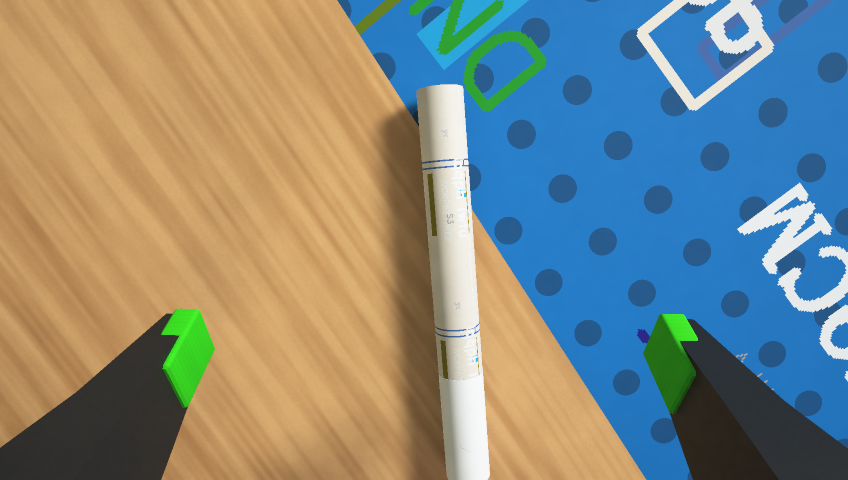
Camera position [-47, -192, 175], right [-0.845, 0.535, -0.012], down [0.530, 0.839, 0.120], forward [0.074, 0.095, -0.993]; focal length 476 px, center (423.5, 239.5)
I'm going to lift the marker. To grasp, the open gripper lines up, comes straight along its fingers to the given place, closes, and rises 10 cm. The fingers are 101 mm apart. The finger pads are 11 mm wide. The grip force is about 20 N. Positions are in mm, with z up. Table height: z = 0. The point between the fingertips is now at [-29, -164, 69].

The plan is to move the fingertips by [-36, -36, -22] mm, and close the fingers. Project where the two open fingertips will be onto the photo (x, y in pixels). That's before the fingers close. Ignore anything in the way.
[278, 121] and [664, 124]

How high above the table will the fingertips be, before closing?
47 mm

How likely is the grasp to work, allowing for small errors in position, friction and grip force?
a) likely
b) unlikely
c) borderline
b

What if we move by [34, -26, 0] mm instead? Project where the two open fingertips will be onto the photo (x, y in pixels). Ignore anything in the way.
[23, 313] and [461, 317]

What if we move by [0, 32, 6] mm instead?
[279, 456] and [734, 462]
